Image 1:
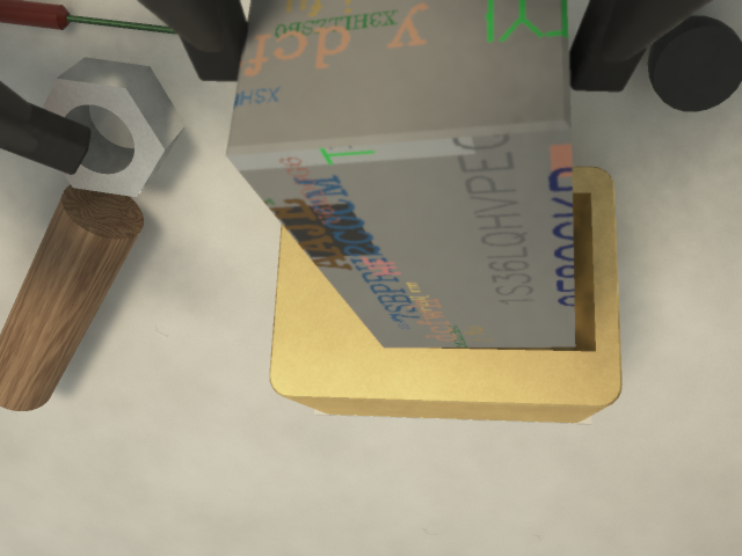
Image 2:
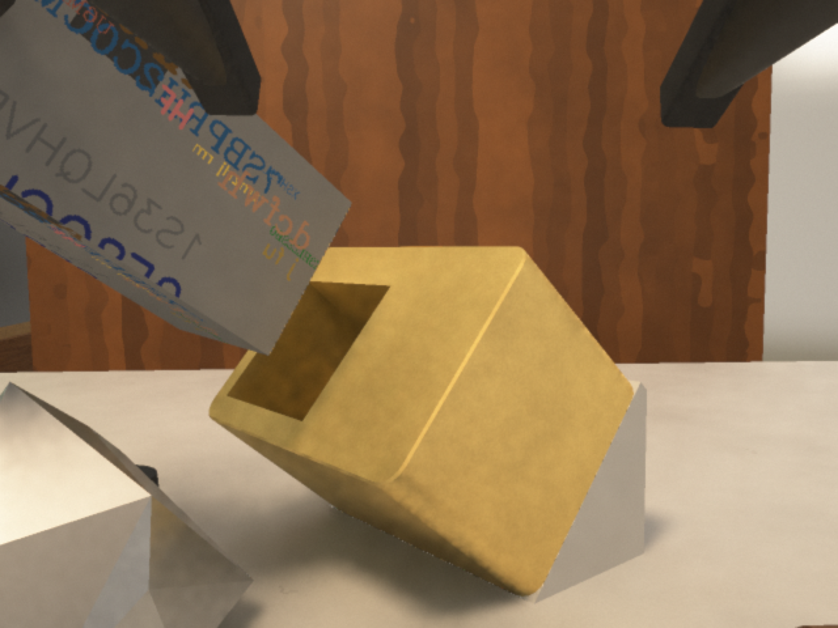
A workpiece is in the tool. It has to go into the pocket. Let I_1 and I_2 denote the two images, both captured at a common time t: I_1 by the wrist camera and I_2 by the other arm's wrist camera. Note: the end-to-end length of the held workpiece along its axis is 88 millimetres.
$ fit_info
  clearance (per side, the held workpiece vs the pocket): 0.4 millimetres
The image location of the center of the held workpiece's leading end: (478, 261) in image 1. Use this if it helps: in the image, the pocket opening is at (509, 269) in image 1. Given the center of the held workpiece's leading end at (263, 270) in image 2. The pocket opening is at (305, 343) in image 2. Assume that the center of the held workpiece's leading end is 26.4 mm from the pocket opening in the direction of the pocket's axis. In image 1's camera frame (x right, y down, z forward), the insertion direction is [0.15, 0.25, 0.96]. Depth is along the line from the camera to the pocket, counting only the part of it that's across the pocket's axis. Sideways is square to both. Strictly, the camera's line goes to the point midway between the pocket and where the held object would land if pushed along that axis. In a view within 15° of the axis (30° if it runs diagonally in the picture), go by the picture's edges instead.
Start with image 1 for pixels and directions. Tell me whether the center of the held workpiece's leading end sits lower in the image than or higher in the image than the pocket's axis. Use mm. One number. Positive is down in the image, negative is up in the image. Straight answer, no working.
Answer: 5

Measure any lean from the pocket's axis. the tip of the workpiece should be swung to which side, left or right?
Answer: left

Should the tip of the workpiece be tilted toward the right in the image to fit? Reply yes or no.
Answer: no

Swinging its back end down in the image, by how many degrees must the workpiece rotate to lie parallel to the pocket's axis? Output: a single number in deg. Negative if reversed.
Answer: 7
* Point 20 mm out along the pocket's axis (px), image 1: (512, 247)
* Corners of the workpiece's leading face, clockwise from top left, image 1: (397, 188), (566, 178), (571, 344), (387, 345)
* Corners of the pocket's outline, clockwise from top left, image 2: (307, 280), (391, 285), (302, 421), (226, 395)
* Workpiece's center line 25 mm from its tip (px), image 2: (189, 215)
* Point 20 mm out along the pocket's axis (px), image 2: (255, 300)
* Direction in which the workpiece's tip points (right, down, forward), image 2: [0.57, 0.49, 0.66]
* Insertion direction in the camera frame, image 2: [0.59, 0.60, 0.54]
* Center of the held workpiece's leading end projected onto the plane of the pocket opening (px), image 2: (330, 330)
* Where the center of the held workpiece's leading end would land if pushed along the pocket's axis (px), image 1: (479, 287)

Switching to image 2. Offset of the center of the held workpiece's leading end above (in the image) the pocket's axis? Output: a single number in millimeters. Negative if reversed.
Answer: 7
